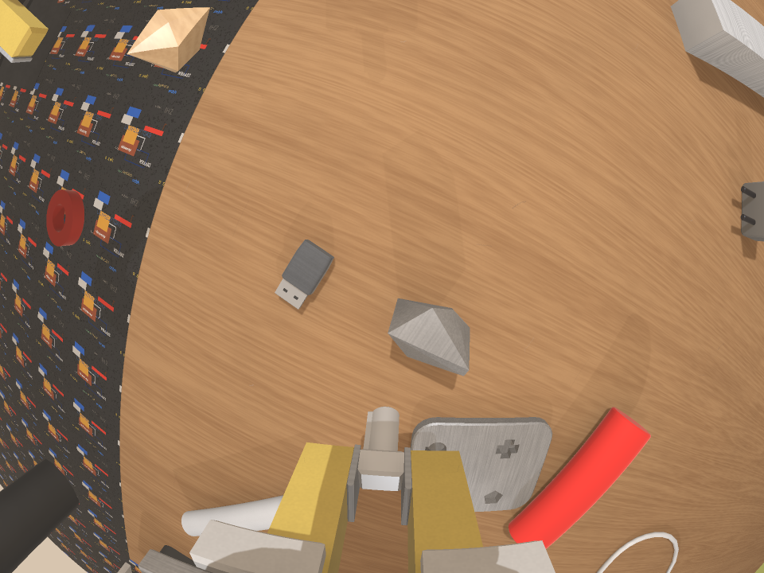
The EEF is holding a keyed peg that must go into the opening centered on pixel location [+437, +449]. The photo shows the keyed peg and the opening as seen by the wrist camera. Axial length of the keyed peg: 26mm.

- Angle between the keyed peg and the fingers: 24°
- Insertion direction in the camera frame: [0.05, -0.15, 0.99]
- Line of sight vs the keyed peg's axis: 54°
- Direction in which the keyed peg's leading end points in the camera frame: [0.07, -0.53, 0.84]
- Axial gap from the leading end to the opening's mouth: 51.9 mm
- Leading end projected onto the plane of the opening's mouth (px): (389, 357)

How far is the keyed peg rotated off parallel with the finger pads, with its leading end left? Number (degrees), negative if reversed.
-1

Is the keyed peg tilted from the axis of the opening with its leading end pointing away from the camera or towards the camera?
Towards

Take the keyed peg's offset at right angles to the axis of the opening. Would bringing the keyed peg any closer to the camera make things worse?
Yes

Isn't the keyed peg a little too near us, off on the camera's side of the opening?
Yes

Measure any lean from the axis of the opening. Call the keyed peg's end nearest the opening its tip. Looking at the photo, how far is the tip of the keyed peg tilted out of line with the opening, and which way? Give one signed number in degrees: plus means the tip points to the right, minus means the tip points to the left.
4°

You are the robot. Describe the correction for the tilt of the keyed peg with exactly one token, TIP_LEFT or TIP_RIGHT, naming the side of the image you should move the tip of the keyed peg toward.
TIP_LEFT

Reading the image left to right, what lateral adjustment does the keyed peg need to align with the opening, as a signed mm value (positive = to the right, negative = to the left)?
+19.4 mm

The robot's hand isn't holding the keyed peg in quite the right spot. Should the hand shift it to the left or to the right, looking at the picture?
It should shift it to the right.
